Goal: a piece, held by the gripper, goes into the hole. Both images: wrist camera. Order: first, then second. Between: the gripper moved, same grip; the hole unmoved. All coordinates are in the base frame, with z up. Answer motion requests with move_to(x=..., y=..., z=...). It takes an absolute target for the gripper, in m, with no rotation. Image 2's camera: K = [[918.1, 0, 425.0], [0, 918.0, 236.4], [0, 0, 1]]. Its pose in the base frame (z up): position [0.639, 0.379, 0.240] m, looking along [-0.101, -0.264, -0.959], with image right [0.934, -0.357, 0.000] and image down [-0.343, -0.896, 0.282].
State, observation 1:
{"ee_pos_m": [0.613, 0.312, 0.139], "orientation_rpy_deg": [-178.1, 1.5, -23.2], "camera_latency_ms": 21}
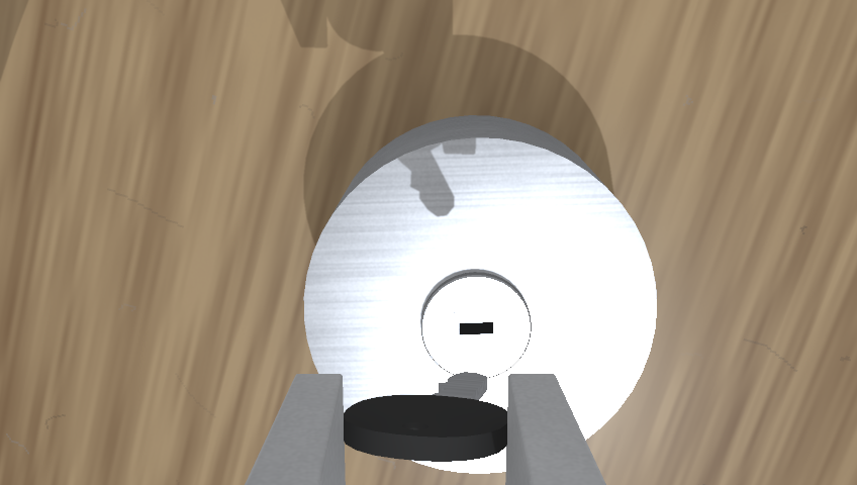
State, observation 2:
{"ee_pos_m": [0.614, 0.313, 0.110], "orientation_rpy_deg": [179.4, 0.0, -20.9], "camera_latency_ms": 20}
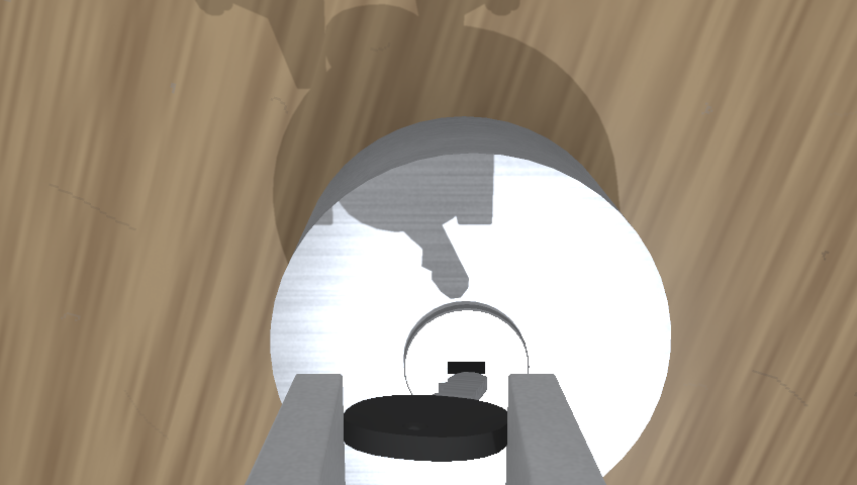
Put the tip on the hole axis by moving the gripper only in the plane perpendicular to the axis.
move_to(x=0.612, y=0.307, z=0.110)
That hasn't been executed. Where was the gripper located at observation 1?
[0.613, 0.312, 0.139]
